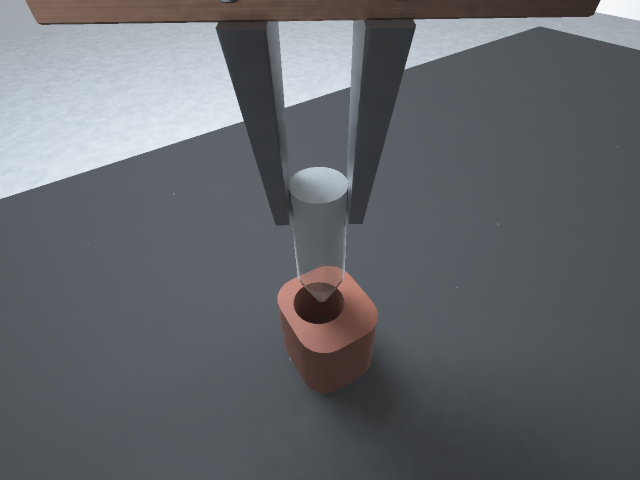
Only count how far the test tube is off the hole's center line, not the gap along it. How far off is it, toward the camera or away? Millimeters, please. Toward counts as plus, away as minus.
-2.4 mm
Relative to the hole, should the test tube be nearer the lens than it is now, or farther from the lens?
Nearer
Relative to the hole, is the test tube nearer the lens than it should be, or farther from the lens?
Farther
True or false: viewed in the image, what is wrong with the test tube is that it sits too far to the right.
True
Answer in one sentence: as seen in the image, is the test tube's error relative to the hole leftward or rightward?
Its error is rightward.
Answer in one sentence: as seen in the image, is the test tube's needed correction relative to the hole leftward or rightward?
Its needed correction is leftward.
